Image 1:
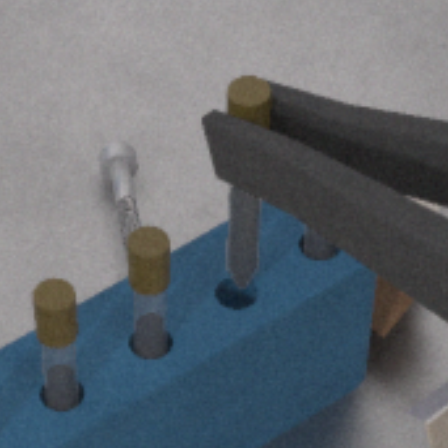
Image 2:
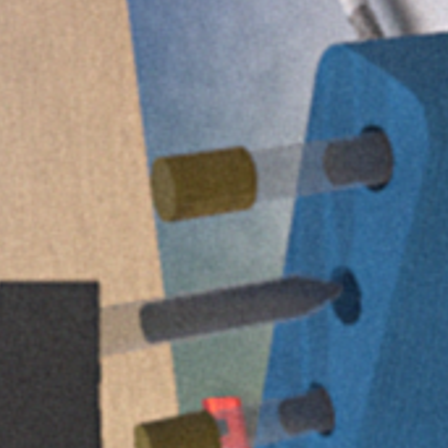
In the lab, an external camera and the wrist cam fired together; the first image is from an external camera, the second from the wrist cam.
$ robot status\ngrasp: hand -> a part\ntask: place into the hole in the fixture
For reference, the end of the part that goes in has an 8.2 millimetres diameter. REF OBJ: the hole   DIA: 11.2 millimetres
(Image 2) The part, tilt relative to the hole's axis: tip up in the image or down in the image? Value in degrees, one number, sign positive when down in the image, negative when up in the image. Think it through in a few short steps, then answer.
Tip at (340, 288)
30 mm back along its center line: (186, 316)
If it were straight, that would be at (186, 317)
The difference has a component of 1.1 px up in the image
At about 5.84 px/mm, that's 1.1 / 5.84 = 0.2 mm
Its back end leans asin(0.2 / 30) = 0° that way
=> 0
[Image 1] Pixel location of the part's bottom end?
(241, 286)
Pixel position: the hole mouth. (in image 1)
(236, 292)
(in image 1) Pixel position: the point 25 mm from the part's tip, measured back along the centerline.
(244, 218)
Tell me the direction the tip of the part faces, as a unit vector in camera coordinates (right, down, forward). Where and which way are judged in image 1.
[0.01, 0.53, 0.85]
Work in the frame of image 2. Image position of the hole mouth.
(344, 295)
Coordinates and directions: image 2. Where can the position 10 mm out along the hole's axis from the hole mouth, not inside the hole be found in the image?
(295, 305)
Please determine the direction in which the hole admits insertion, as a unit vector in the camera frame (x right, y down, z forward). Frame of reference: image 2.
[0.94, -0.18, 0.29]
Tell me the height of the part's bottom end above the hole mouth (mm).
1.1
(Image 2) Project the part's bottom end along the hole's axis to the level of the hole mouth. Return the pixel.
(345, 287)
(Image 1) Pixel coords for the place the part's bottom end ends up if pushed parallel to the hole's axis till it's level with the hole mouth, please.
(241, 289)
